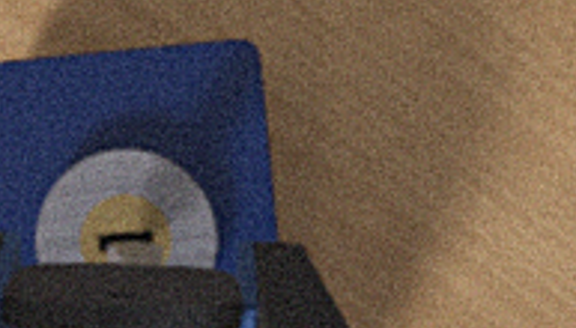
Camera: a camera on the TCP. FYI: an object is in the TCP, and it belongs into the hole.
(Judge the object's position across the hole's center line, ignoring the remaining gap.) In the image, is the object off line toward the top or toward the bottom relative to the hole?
Toward the bottom
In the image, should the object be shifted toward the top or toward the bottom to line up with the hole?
Toward the top
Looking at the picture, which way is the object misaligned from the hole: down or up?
Down
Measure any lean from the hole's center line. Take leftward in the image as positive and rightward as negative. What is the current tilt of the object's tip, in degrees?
3°
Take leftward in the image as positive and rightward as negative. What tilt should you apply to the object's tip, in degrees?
-3°
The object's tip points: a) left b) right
a
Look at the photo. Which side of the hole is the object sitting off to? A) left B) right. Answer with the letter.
B
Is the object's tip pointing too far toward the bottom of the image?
No
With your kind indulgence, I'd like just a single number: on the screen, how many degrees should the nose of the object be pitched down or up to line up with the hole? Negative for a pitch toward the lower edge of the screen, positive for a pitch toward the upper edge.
-4°
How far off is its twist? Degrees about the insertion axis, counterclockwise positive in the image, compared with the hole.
-7
